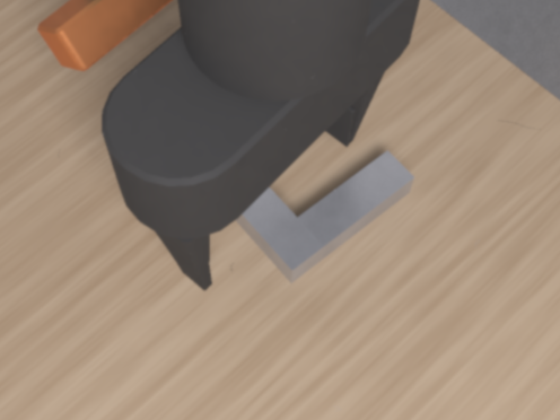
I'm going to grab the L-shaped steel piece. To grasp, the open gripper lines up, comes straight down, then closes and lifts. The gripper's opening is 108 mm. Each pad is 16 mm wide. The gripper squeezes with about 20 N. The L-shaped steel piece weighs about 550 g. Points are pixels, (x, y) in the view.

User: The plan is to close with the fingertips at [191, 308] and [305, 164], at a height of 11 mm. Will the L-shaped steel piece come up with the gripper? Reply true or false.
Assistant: true
